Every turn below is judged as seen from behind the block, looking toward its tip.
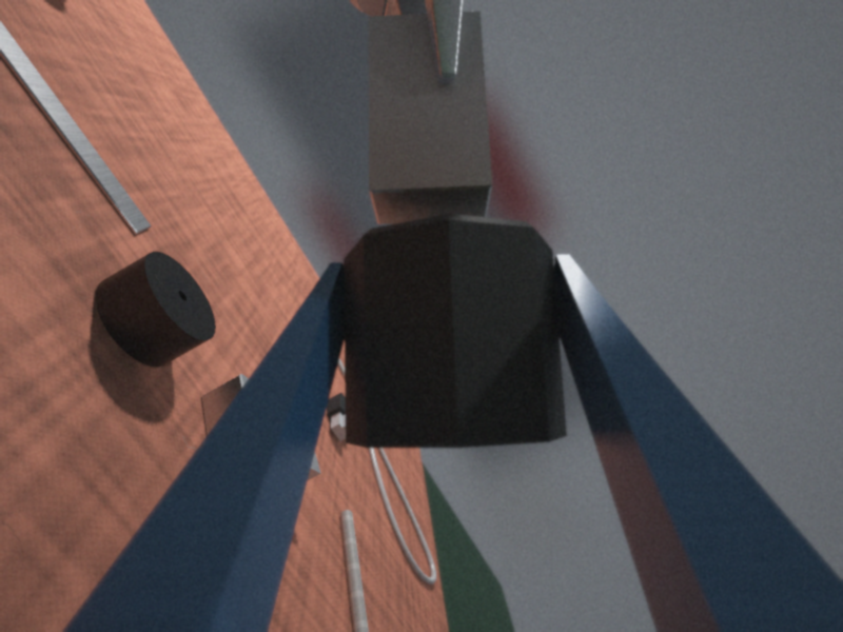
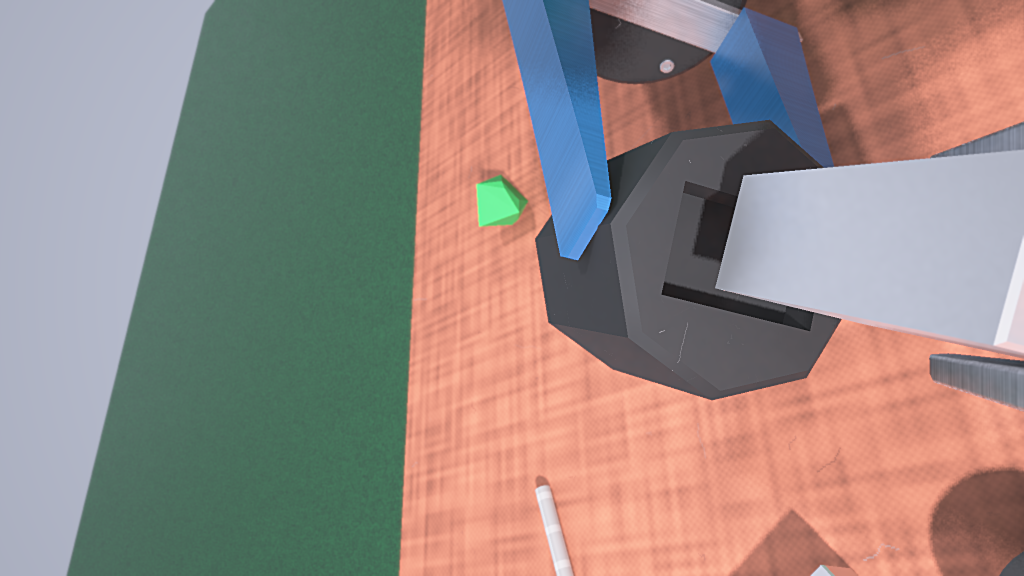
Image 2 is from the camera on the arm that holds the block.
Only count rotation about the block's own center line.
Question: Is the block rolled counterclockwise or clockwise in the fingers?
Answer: clockwise

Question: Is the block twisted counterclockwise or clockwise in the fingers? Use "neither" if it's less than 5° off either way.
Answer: clockwise

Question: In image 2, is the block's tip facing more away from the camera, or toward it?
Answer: away
